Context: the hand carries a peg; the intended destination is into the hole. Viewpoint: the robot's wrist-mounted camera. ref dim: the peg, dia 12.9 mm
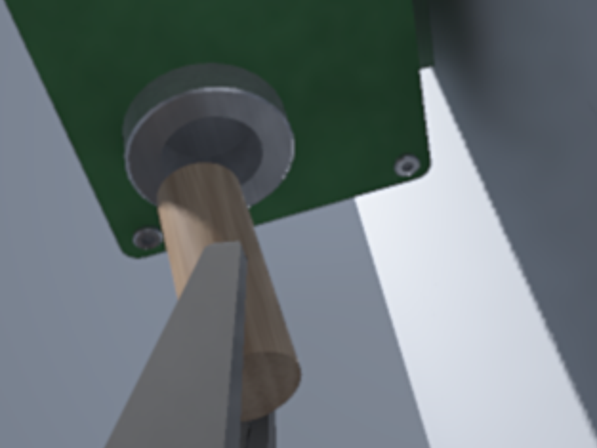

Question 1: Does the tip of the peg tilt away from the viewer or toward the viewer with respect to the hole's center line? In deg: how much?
0°
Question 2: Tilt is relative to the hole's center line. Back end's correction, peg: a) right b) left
b
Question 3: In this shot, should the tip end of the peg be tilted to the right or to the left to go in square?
It should be tilted to the right.
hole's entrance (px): [213, 156]
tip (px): [199, 195]
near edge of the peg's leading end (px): [193, 164]
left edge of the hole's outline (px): [161, 165]
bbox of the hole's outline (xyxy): [161, 116, 262, 195]
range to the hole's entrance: 15.5 cm
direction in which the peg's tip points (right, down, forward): [-0.42, -0.56, 0.72]
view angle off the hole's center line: 37°
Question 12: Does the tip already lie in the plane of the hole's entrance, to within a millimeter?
no
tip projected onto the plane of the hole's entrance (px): [193, 161]
